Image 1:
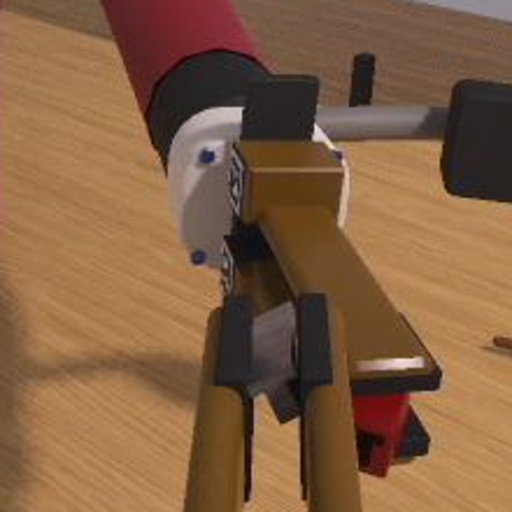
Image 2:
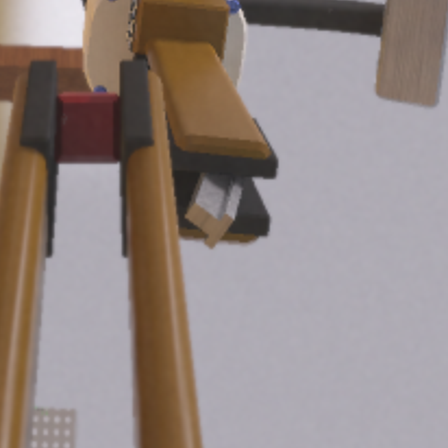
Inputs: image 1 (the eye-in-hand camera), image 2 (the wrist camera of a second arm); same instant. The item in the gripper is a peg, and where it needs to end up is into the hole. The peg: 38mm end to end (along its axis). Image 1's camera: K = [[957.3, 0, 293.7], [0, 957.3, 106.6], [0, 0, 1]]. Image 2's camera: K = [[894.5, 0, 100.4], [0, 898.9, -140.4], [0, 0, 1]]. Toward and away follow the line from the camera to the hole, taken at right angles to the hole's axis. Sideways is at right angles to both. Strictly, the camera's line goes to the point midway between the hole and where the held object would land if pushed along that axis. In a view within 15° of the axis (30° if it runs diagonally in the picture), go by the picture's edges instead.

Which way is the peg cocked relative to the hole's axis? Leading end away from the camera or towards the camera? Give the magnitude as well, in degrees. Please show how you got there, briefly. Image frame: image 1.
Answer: If it were straight, the peg would be seen about 34° from end-on
It's seen about 16° from end-on
Its tail end leans 34 - 16 = 18° towards the camera, so its leading end points away from the camera
Final answer: 18 degrees away
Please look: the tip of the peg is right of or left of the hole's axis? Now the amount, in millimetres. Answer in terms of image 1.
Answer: 24.7 mm left
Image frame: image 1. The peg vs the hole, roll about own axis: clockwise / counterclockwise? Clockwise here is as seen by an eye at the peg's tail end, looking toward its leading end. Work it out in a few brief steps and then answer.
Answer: Across its leading end, its midline runs from (262, 336) to (299, 318)
Matched to the hole, that would run from (260, 324) to (301, 330)
So it's rolled about 35° counterclockwise
Final answer: counterclockwise
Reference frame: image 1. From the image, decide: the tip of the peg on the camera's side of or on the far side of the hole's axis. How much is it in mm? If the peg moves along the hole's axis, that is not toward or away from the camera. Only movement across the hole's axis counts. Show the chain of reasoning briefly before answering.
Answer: Leading end at (281, 327), hole at (361, 448)
Gap along the axis ≈ 1.8 mm
Pushed straight in, it lands at (283, 323)
Its miss has a component of 72.1 px towards the camera
Scale that way ≈ 4.21 px/mm
Offset = 72.1 / 4.21 = 17.1 mm
Final answer: 17.1 mm to the camera's side
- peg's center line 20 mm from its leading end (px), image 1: (280, 360)
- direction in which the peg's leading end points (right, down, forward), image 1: [-0.01, -0.06, 1.00]
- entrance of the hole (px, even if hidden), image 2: (89, 122)
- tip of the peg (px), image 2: (206, 222)
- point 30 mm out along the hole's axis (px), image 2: (91, 116)
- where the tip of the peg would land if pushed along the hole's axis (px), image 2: (207, 223)
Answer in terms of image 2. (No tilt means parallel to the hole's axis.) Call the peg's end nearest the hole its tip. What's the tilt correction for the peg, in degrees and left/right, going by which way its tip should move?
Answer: 15° right
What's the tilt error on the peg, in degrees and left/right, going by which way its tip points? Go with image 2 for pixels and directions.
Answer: 15° left
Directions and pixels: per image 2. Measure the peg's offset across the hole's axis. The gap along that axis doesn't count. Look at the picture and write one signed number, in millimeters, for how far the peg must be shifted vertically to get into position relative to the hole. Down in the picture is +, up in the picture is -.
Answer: -19.0 mm
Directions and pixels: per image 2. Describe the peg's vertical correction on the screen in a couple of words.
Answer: Move it up
